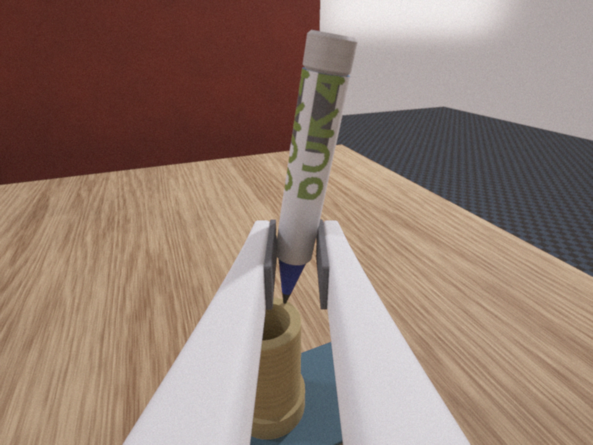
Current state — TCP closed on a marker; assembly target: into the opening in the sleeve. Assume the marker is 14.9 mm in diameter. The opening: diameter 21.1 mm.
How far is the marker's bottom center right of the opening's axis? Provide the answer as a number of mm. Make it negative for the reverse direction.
8.7
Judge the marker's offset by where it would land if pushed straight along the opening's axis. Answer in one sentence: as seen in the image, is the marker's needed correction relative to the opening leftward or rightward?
Its needed correction is leftward.
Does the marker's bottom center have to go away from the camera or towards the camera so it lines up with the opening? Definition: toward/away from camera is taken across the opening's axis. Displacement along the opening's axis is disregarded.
Towards
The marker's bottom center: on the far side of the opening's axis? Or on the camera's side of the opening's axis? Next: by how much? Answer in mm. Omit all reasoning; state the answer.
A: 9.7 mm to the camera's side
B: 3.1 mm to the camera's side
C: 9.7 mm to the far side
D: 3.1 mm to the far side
C
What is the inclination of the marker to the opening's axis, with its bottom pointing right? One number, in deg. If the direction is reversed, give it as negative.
-9
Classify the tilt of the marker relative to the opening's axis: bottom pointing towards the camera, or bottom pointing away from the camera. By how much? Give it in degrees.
1° away
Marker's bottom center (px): (284, 302)
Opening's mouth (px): (264, 320)
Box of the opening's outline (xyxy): [238, 302, 290, 340]
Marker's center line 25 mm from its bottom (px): (293, 255)
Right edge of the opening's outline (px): (290, 318)
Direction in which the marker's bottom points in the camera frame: [-0.15, 0.87, 0.47]
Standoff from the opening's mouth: 0.3 mm
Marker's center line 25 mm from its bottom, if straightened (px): (283, 254)
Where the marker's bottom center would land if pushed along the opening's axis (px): (284, 303)
